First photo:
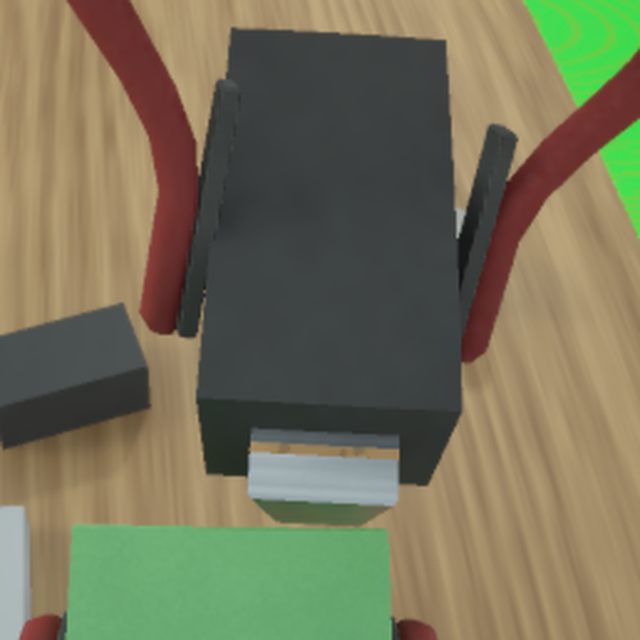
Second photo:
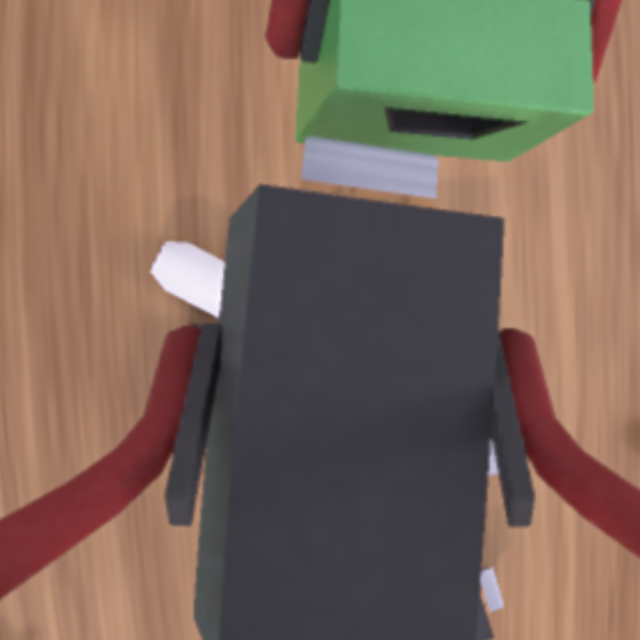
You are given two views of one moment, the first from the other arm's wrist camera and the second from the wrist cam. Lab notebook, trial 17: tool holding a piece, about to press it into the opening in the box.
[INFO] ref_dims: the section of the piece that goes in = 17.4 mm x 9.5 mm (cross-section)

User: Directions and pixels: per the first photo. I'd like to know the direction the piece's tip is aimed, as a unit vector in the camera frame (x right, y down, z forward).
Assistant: [-0.06, 0.90, -0.42]

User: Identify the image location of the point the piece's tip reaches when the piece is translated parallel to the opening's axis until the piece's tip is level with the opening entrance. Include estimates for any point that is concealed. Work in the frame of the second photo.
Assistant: (364, 117)

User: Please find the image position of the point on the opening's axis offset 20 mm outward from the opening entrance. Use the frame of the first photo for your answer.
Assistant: (228, 396)

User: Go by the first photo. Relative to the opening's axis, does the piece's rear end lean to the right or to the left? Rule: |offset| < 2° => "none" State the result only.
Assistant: right

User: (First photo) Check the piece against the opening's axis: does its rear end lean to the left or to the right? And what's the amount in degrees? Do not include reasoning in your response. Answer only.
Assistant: 3° right

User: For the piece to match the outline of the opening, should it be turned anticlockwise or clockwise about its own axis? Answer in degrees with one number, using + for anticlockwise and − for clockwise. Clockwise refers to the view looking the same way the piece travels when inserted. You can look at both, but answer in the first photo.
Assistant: +1

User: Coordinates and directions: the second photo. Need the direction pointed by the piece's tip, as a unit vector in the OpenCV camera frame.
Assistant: [0.07, -0.95, 0.30]

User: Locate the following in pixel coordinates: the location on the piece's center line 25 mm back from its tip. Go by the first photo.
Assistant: (327, 326)

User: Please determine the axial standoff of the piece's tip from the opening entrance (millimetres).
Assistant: 4.9

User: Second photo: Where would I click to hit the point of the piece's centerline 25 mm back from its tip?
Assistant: (346, 345)

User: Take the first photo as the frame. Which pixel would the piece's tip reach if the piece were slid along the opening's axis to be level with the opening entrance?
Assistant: (321, 553)

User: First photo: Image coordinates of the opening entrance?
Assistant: (225, 553)

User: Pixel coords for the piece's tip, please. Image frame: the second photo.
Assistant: (363, 153)

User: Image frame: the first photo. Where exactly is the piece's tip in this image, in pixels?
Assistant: (320, 513)

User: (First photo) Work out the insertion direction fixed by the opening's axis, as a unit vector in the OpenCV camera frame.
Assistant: [-0.01, 0.91, -0.42]

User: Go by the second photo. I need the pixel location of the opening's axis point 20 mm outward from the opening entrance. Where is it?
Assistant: (443, 273)

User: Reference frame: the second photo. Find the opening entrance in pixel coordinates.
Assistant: (445, 125)

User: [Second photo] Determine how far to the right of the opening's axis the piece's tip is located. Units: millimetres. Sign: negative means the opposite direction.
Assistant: -10.7
